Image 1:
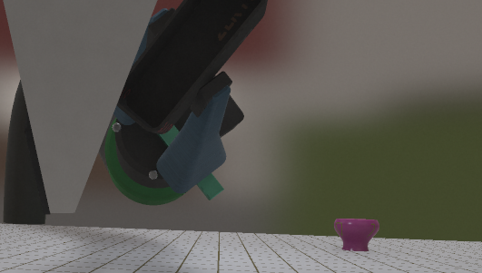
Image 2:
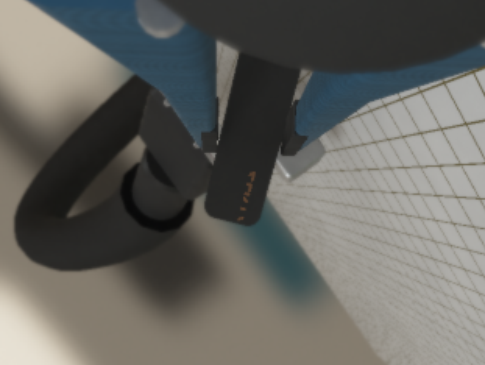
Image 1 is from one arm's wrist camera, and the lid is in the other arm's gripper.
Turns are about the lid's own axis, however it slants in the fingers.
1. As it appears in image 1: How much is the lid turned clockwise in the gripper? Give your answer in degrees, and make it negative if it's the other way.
-12
